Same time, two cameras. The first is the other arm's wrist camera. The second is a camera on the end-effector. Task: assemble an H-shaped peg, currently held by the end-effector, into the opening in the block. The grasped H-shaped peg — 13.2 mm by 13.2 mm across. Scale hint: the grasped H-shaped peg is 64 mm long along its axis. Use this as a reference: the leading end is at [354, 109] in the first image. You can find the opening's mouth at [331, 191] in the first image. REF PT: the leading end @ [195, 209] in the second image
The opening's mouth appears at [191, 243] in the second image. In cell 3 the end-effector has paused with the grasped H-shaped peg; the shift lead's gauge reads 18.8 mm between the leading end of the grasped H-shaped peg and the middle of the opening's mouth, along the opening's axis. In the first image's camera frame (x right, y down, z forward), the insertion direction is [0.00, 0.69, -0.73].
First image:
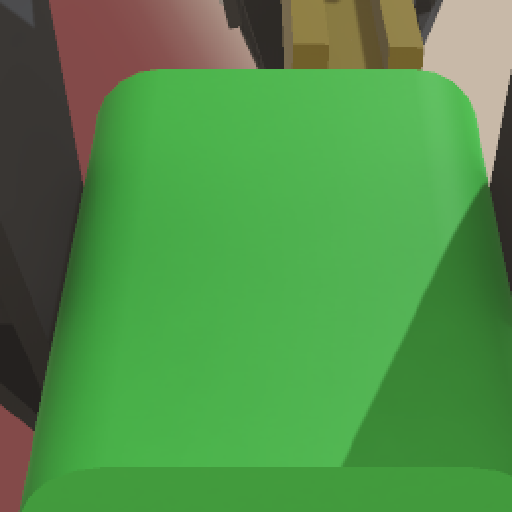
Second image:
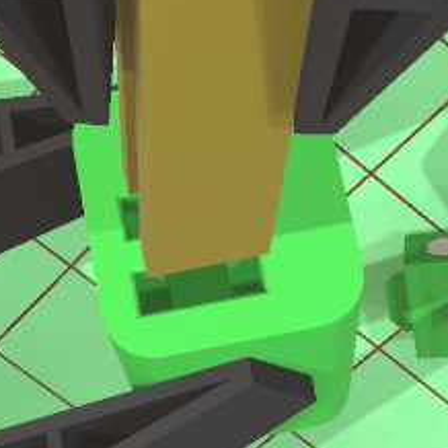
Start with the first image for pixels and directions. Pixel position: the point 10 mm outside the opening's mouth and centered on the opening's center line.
[329, 140]
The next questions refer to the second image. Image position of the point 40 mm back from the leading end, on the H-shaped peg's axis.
[205, 27]
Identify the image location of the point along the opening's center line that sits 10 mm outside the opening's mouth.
[185, 214]
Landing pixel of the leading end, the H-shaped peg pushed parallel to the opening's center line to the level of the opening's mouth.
[205, 263]
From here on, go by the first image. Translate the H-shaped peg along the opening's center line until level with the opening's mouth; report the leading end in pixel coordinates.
[361, 202]
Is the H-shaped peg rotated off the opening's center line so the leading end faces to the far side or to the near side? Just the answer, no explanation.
Near side
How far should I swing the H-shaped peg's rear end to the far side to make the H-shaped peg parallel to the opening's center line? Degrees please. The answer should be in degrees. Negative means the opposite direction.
-5
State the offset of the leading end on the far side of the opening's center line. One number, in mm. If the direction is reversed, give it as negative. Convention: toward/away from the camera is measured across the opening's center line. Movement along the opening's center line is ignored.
1
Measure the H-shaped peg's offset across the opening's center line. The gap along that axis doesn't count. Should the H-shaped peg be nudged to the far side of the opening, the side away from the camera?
No
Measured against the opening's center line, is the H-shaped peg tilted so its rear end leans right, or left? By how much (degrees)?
Left, 1°
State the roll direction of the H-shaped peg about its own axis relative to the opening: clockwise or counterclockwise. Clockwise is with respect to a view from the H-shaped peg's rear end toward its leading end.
Counterclockwise
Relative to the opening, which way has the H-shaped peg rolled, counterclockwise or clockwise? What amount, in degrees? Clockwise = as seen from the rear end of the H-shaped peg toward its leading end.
Counterclockwise, 2°
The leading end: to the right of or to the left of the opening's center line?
Right
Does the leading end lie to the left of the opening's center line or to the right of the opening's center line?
Right
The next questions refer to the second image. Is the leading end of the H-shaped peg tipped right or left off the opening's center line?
Left
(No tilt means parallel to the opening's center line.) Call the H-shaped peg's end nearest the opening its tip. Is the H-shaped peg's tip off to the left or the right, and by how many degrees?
The left, 5°
